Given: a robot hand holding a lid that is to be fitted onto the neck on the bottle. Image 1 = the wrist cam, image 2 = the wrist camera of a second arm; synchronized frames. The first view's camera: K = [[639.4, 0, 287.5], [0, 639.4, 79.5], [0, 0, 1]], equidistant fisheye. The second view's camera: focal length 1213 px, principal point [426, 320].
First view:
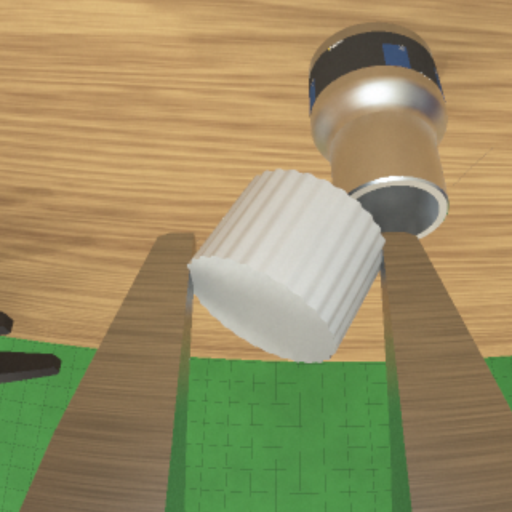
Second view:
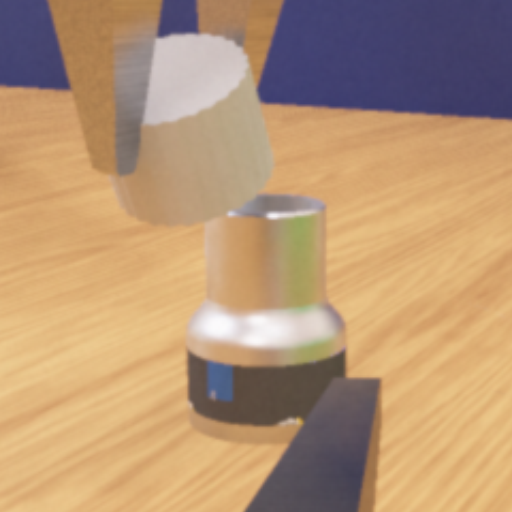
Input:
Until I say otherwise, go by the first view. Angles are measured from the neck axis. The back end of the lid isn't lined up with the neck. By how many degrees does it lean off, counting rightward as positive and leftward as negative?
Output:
-28°

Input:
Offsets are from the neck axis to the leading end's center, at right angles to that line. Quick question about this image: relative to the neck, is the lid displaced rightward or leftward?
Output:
It's displaced leftward.

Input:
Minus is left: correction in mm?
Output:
16.2 mm

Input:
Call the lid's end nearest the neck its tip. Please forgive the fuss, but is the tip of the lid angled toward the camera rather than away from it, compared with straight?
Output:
No

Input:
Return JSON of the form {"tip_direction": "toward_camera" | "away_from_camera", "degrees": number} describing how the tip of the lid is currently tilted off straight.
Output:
{"tip_direction": "away_from_camera", "degrees": 5}

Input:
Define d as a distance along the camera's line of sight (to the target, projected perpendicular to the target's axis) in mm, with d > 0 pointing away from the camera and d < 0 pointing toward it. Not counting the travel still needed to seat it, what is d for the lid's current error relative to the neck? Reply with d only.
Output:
-9.0
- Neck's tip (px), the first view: [392, 215]
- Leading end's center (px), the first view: [314, 226]
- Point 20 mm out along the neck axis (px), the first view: [402, 296]
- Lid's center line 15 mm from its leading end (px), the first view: [277, 284]
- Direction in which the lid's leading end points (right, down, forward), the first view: [0.47, -0.58, 0.67]
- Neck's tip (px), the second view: [265, 203]
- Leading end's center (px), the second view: [195, 176]
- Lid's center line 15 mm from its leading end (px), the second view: [174, 111]
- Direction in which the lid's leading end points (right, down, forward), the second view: [0.13, 0.73, 0.67]
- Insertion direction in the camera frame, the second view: [-0.03, 0.96, 0.27]
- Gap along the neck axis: 7.4 mm
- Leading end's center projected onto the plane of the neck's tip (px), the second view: [196, 215]
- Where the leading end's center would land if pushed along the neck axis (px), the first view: [313, 197]
